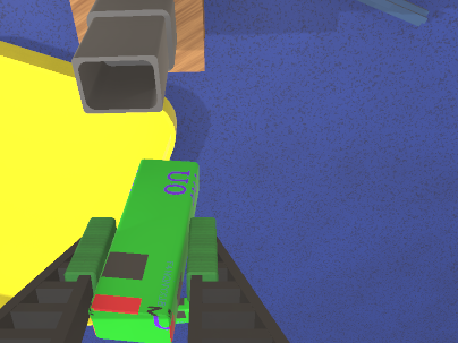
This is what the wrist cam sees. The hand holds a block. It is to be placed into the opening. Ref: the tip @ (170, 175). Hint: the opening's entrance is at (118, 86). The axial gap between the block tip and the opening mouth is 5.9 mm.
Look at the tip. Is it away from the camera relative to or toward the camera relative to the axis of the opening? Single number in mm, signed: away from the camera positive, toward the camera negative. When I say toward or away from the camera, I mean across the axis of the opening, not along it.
26.4
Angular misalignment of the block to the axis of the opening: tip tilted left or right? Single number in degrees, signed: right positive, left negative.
5.7
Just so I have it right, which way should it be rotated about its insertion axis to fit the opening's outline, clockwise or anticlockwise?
Anticlockwise
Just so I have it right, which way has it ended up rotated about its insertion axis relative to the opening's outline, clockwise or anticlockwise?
Clockwise
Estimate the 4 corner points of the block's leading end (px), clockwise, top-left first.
(140, 157), (198, 161), (199, 191), (143, 187)
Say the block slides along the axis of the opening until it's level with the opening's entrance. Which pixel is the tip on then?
(171, 164)
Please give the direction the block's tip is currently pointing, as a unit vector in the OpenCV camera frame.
[0.10, -0.67, 0.74]
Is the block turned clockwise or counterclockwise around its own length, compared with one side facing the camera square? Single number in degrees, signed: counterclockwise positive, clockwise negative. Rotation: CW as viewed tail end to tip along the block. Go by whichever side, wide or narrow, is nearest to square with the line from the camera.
14.1
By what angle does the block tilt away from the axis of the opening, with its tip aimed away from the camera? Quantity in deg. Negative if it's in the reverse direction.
-1.5
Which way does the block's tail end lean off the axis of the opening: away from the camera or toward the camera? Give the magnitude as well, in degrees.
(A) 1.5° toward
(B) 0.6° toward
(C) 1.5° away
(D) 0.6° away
C
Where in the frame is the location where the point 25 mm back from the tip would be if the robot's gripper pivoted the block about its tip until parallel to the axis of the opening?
(165, 227)
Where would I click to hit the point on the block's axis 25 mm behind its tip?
(157, 226)
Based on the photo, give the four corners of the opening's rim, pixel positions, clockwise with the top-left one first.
(76, 62), (152, 59), (158, 108), (87, 110)
